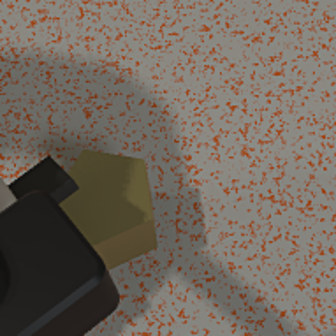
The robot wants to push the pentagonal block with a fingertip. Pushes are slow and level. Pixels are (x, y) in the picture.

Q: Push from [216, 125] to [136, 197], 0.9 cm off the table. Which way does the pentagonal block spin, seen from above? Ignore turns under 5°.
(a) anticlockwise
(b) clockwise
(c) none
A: c
